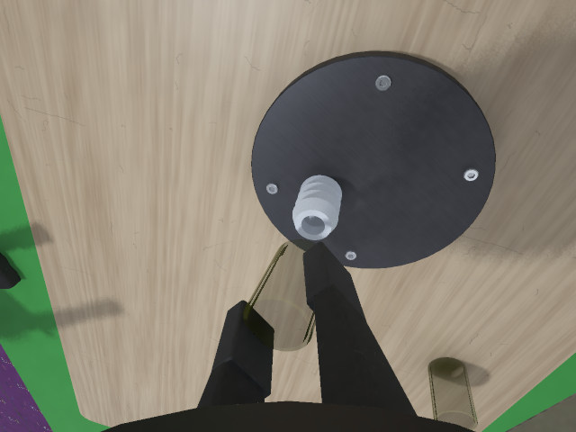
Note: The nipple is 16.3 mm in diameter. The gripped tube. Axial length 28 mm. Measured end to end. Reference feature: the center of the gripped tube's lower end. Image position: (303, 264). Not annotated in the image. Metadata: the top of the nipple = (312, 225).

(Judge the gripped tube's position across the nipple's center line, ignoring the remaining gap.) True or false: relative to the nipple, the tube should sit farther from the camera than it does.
False

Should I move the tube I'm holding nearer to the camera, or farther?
I should move it nearer.

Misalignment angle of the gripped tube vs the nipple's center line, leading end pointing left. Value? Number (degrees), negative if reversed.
-5.7

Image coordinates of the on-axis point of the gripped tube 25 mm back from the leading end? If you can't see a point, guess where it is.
(280, 316)

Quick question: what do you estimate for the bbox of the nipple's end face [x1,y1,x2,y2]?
[294, 209, 331, 240]

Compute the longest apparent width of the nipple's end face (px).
37 px

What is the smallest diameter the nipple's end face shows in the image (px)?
30 px

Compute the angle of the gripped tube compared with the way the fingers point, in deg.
18.3°

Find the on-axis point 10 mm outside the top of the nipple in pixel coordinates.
(308, 243)

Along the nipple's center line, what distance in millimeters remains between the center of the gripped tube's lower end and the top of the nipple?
11.9 mm

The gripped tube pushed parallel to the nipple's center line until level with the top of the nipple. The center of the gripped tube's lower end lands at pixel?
(308, 241)

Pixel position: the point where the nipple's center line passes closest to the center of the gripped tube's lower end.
(307, 247)
